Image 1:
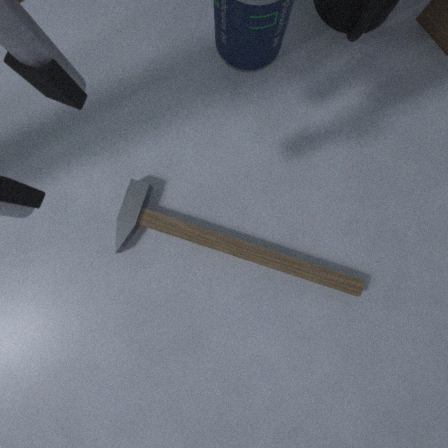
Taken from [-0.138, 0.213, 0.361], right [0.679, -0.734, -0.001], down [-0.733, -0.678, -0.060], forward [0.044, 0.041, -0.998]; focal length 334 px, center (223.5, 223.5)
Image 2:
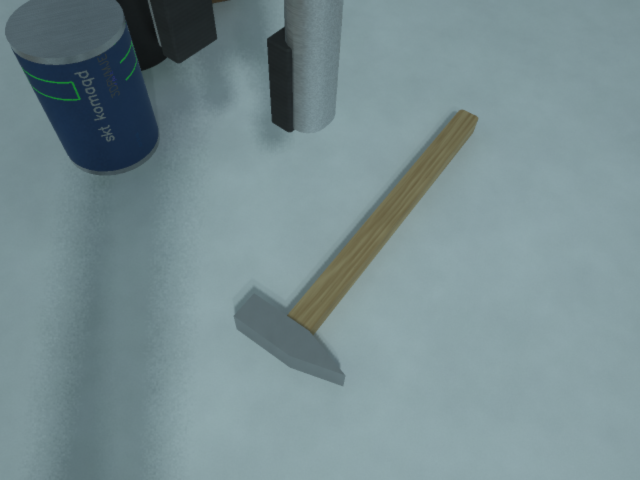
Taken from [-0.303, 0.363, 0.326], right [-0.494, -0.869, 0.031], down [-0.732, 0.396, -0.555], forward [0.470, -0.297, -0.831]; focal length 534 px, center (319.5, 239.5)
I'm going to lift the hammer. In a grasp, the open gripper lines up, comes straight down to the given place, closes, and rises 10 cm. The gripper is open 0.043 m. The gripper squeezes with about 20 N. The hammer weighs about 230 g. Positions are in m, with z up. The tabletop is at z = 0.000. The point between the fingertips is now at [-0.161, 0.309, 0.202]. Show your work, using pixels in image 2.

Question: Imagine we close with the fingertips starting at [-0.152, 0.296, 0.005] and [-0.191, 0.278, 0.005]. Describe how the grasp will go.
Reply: Open fingertips: [281, 301] and [333, 337]
Their height above the table: 0.005 m
Way in: clear.
The fingers overlap it by 0.010 m from their tips.
Width at the pads: 0.017 m
Once gripped, the pads press on it head-on.
Weight: about 230 g
Center of mass: [305, 313], 0.002 m horizontally from the middle of where it's gripped
The pads can hold that.
Answer: It's held firmly, and lifts cleanly.
